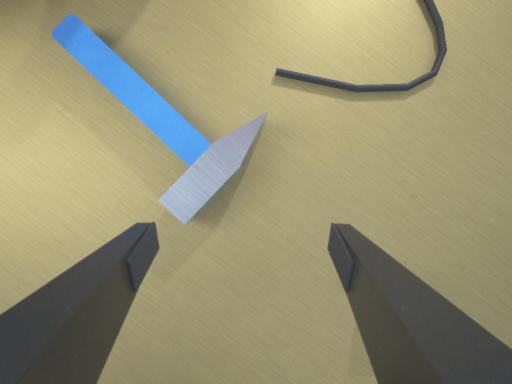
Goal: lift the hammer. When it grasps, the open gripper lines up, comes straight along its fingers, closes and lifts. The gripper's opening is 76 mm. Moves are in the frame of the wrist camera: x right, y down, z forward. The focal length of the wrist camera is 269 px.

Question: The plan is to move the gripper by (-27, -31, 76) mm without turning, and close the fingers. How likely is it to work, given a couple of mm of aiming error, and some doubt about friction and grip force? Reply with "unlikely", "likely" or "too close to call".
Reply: unlikely

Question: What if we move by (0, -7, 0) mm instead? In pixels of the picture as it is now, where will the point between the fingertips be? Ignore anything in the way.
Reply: (243, 218)

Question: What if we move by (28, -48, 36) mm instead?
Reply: (294, 142)

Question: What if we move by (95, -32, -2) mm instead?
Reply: (461, 162)

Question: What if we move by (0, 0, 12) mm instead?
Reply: (244, 231)

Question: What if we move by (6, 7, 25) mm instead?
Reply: (257, 241)

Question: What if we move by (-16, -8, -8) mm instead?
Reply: (205, 218)

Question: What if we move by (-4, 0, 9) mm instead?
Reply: (236, 232)

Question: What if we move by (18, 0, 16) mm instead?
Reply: (281, 230)
